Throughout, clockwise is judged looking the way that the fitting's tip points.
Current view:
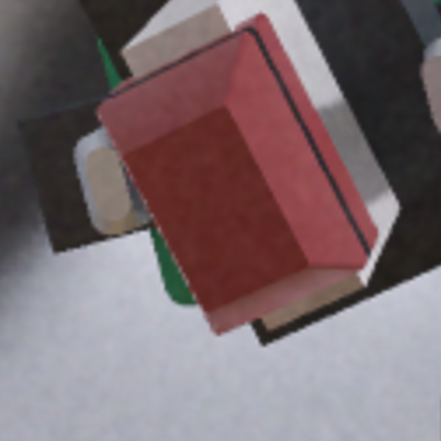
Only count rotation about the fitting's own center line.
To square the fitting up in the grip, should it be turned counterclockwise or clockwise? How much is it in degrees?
counterclockwise, 10.6°

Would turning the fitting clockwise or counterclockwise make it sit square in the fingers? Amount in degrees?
counterclockwise, 10.6°
